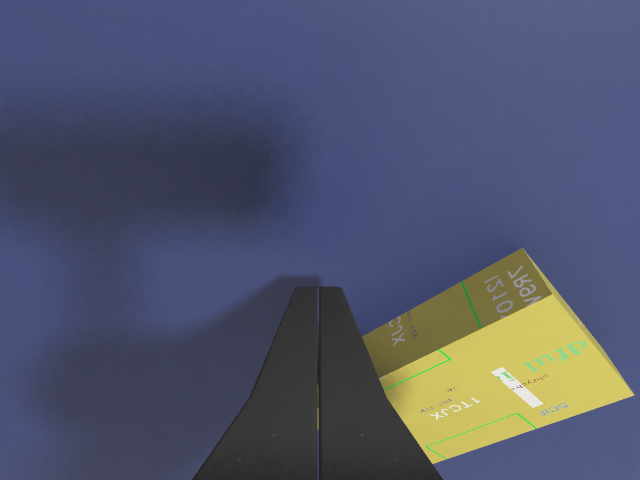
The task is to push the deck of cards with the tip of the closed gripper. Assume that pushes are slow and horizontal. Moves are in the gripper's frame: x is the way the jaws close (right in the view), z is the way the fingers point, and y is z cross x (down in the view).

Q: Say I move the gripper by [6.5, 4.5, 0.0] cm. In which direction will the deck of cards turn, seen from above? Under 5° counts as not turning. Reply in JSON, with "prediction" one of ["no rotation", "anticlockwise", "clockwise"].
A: {"prediction": "clockwise"}
